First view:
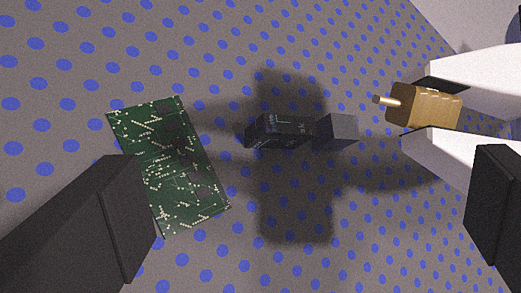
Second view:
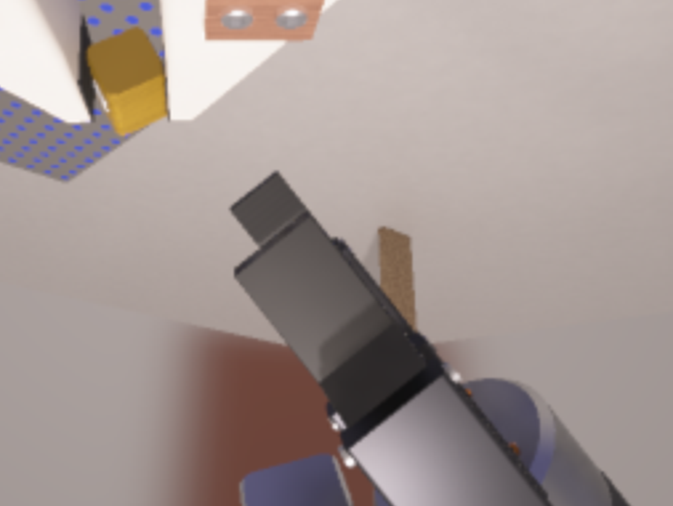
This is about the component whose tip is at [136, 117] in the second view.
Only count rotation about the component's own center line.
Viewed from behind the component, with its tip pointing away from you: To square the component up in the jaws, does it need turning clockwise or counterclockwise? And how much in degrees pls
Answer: clockwise, 25.6°
